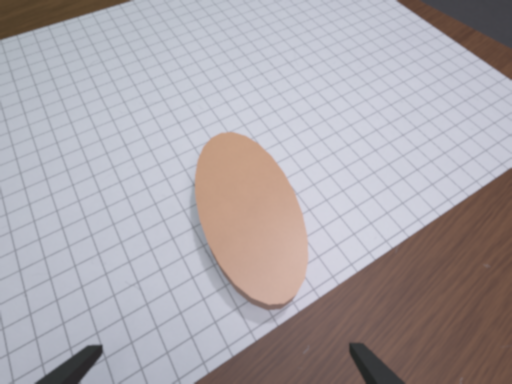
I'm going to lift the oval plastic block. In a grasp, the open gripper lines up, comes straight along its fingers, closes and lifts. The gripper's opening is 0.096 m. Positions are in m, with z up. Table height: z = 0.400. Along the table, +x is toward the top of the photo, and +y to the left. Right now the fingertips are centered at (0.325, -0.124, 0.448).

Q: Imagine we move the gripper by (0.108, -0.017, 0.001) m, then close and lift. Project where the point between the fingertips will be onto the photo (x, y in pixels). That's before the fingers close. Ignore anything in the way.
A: (265, 131)

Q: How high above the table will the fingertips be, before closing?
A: 0.049 m

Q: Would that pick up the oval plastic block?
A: No.

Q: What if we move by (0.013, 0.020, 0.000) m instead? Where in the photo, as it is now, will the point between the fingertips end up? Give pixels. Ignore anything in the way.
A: (178, 313)
